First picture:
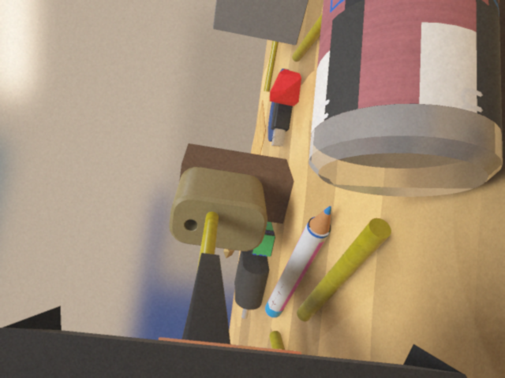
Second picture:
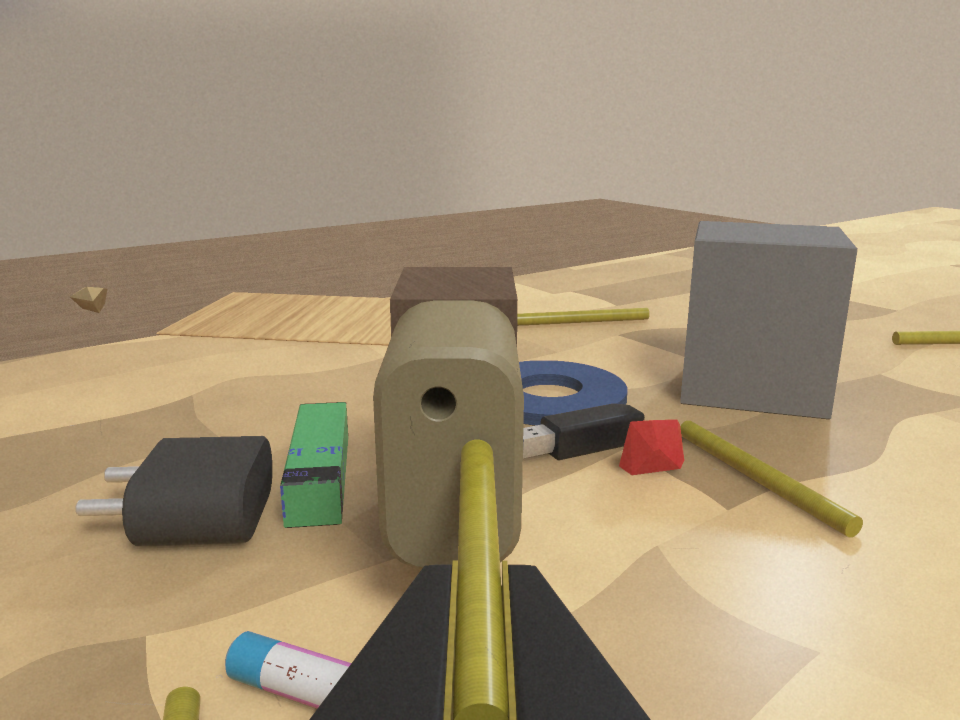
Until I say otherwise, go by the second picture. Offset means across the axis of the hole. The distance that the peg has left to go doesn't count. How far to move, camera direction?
9.5 mm toward the camera.

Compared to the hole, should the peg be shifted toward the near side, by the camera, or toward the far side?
Toward the near side, 9.5 mm.

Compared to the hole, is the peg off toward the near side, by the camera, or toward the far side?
Toward the far side, 9.5 mm.

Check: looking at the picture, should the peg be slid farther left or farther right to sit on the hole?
Farther left

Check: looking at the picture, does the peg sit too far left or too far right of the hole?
Too far right

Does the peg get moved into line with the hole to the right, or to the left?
left
